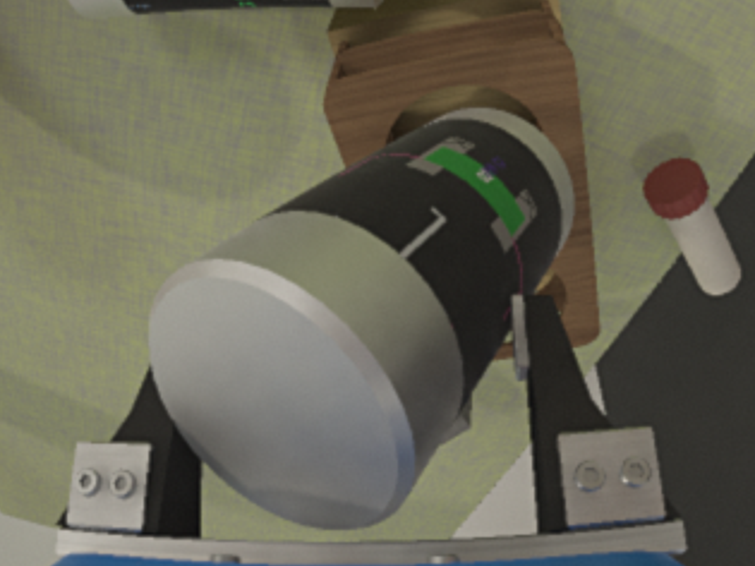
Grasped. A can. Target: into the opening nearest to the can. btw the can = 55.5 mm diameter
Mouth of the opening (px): (465, 156)
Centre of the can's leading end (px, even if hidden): (486, 195)
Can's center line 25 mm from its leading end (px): (455, 224)
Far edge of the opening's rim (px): (471, 218)
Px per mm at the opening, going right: 2.9
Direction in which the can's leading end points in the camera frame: [0.32, -0.45, 0.83]
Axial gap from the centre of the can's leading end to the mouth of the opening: 31.4 mm
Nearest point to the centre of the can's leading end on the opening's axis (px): (469, 212)
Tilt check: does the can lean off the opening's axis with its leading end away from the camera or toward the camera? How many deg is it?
Away, 19.8°
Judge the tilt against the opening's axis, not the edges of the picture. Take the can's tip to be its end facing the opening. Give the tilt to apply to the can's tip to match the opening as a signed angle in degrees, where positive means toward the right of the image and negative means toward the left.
-21.8°
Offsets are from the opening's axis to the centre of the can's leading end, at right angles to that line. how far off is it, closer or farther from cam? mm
closer, 6.3 mm
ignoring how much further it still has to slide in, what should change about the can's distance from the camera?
make it farther
